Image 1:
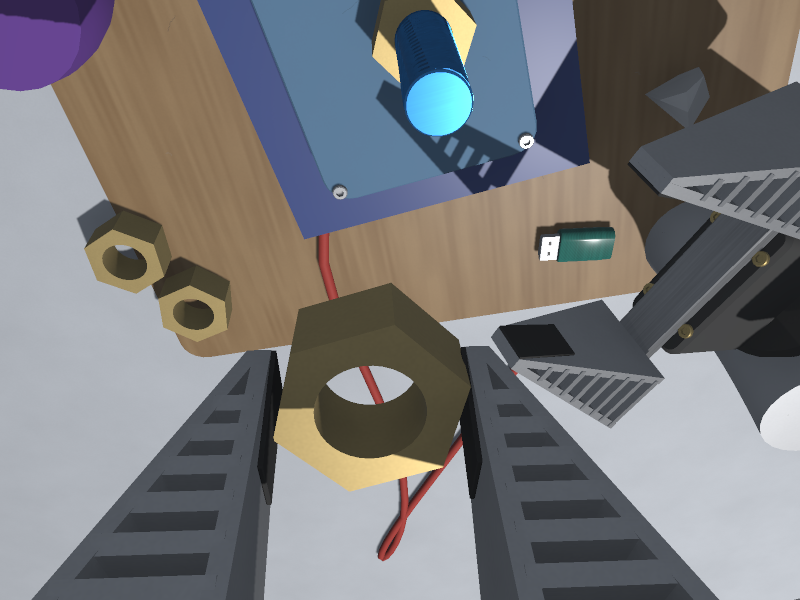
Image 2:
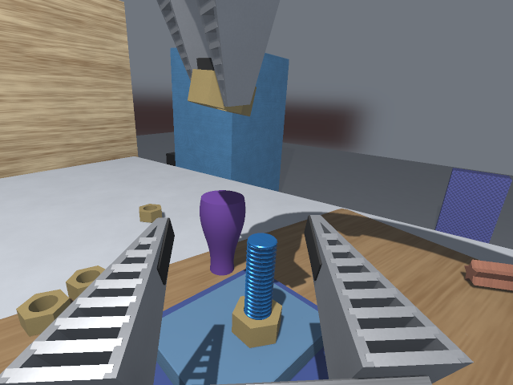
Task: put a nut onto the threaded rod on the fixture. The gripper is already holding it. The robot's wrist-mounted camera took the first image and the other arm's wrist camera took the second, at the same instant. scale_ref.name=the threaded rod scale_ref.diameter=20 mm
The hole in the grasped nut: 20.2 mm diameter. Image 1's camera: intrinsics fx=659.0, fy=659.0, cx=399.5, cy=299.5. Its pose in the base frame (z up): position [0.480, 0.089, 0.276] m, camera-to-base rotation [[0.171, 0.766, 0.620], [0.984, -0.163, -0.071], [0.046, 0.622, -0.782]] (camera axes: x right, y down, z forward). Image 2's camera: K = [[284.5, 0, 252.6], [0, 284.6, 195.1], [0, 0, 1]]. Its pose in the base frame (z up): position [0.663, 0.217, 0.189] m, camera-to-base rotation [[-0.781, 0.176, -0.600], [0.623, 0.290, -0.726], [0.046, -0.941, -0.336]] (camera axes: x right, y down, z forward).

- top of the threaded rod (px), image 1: (439, 104)
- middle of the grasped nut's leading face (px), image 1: (369, 363)
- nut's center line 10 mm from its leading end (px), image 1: (370, 391)
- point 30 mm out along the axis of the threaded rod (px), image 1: (450, 153)
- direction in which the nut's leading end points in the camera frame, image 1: [-0.05, -0.45, 0.89]
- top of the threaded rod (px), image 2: (262, 239)
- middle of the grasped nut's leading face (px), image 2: (219, 109)
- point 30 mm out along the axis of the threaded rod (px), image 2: (265, 195)
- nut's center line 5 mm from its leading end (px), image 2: (221, 100)
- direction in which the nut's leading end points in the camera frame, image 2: [-0.23, 0.94, 0.23]
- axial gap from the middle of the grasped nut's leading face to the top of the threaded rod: 78.9 mm
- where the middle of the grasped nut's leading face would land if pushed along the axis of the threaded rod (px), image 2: (219, 232)
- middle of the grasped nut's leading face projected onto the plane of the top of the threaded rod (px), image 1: (366, 176)

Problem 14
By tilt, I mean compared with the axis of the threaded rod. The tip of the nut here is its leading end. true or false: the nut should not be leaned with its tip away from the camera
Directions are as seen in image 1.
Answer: true

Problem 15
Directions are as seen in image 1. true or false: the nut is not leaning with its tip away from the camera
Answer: false

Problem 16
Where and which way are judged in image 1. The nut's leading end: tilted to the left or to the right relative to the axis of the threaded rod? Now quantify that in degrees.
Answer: left, 1°

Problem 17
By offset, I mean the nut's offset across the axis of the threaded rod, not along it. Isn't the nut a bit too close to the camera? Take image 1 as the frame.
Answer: No

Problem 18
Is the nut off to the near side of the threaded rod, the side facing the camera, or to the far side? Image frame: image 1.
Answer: far

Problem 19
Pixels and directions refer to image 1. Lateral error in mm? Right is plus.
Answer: -22.7 mm

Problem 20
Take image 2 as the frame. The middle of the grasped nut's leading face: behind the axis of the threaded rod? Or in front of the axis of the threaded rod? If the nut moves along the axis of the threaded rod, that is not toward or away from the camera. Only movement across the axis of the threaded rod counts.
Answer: behind

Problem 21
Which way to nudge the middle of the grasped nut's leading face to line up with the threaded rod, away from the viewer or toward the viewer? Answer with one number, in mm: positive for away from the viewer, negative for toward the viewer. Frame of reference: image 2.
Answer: -8.4
